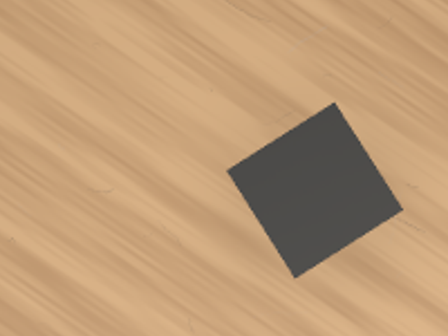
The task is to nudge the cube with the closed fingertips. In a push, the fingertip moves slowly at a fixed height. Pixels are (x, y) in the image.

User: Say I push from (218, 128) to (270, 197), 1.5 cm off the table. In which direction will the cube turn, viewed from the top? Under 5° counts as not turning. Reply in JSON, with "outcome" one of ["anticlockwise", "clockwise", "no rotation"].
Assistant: {"outcome": "anticlockwise"}
